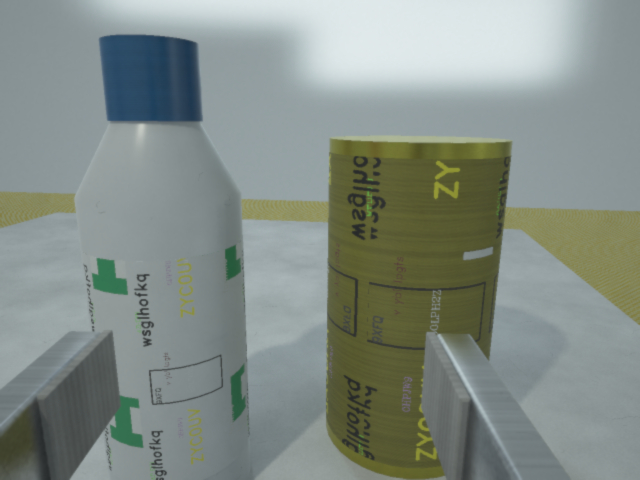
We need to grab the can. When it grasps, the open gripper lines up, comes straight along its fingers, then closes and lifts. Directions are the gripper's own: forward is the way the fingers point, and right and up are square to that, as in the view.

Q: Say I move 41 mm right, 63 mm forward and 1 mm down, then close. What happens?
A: A finger catches its edge, and pushes it aside.

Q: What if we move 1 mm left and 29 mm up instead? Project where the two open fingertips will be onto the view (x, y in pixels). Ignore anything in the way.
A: (96, 237) and (425, 240)

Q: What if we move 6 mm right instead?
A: (144, 368) and (449, 370)

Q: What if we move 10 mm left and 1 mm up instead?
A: (72, 364) and (378, 366)

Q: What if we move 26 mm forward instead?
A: (158, 317) and (402, 319)

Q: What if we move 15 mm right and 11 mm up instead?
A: (185, 319) and (499, 321)
